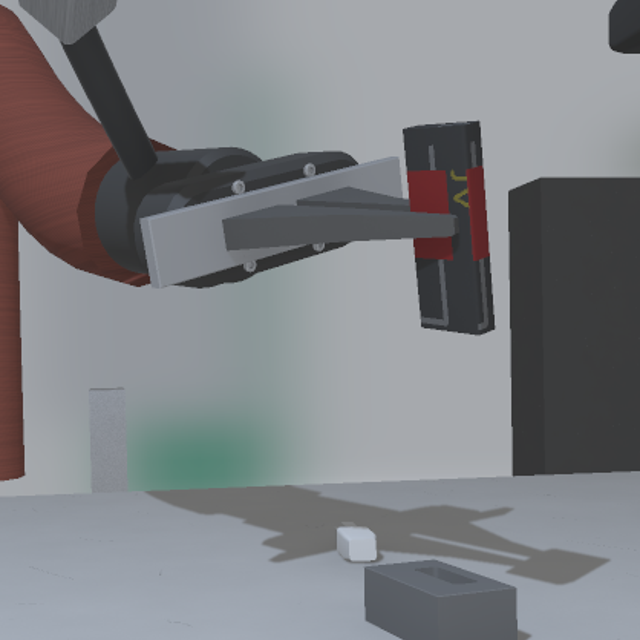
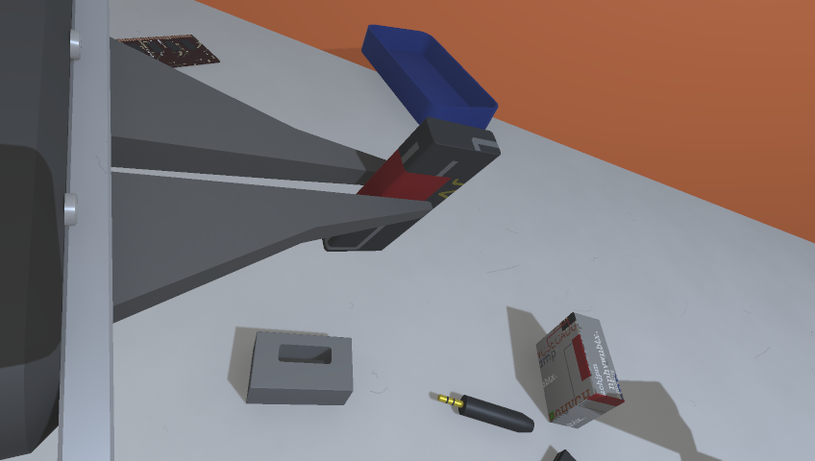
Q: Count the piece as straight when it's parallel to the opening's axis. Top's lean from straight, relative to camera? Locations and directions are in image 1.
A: 17° toward the camera.
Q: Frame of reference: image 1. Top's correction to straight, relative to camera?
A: 17° away from the camera.
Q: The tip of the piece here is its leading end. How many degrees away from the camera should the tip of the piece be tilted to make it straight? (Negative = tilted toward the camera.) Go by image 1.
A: -17°
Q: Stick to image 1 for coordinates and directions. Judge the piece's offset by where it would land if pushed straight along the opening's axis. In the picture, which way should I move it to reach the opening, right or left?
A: left
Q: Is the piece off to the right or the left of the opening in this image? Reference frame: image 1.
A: The right
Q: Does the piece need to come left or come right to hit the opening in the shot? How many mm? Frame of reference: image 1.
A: Left, 5.0 mm
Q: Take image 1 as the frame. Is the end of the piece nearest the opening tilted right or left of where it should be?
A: right
